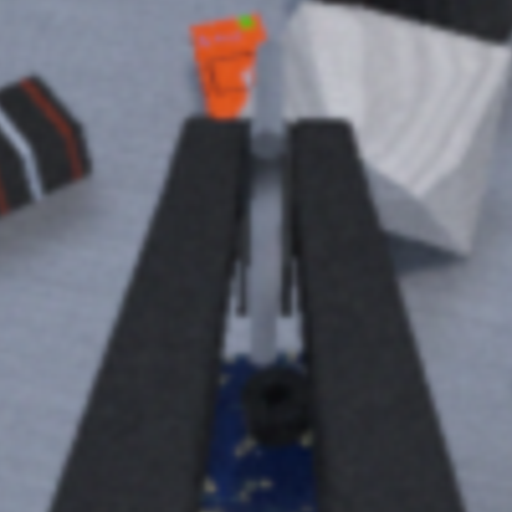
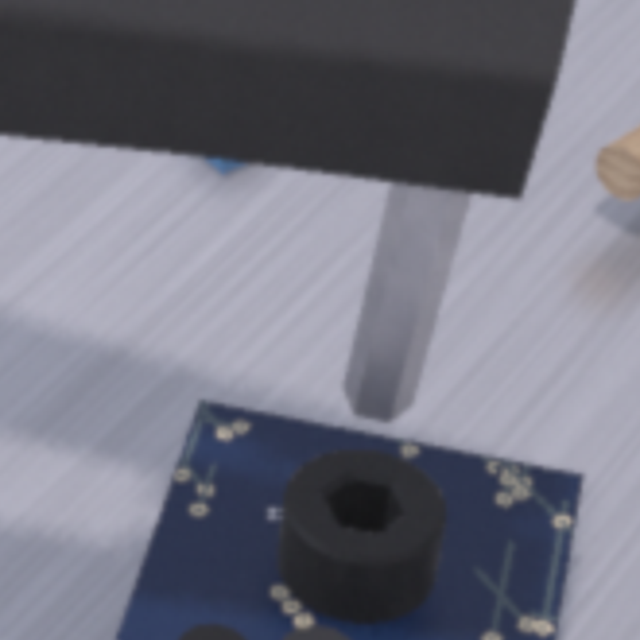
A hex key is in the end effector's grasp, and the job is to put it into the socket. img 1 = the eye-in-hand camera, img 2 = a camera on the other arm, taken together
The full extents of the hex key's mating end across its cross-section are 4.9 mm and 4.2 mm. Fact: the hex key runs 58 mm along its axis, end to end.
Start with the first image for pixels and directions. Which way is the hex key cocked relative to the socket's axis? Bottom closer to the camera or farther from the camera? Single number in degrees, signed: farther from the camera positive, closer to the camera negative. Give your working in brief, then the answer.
Bottom at [262, 356]
50 mm back along its center line: [269, 96]
If it were straight, that would be at [225, 114]
The difference has a component of 13.7 px farther from the camera
At about 4.46 px/mm, that's 13.7 / 4.46 = 3.1 mm
Its top leans asin(3.1 / 50) = 4° that way, so its bottom points closer to the camera
Final answer: -4

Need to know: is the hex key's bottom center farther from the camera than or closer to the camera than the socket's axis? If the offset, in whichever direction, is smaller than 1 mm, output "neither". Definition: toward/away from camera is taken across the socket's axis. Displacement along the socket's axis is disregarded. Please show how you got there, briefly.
The first image: bottom at [262, 356], socket at [275, 392]
The second image: bottom at [376, 399], socket at [365, 501]
Let g be the gap along the axis, d the offset away from the first image's camera, and s the offset to the right in the first image
s ≈ -1.1 mm
In the first image it looks 5.7 mm out along the axis: 0.64 g + 0.77 d = 5.7
In the second image it looks -0.2 mm across the axis (right is positive): 1.0 d + 0.05 s = -0.2
Solving: g = 9.1 mm, d = -0.1 mm
Final answer: neither

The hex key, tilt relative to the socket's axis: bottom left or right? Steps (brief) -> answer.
Bottom at [262, 356]
50 mm back along its center line: [269, 96]
If it were straight, that would be at [225, 114]
The difference has a component of 46.0 px right
At about 7.15 px/mm, that's 46.0 / 7.15 = 6.4 mm
Its top leans asin(6.4 / 50) = 7° that way, so its bottom points left
Final answer: Left

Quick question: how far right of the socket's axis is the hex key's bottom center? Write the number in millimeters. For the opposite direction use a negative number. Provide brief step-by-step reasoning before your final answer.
Bottom at [262, 356], socket at [275, 392]
Gap along the axis ≈ 9.2 mm
Pushed straight in, it lands at [268, 393]
Its miss has a component of 6.5 px left
Scale that way ≈ 6.13 px/mm
Offset = 6.5 / 6.13 = 1.1 mm
Final answer: -1.1
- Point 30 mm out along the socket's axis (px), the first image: [255, 261]
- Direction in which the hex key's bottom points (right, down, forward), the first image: [-0.04, 0.88, 0.48]
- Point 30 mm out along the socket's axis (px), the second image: [412, 171]
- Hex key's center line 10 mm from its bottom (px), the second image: [400, 305]
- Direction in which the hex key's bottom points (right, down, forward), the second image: [0.06, 0.62, 0.78]
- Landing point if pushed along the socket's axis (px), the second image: [363, 490]
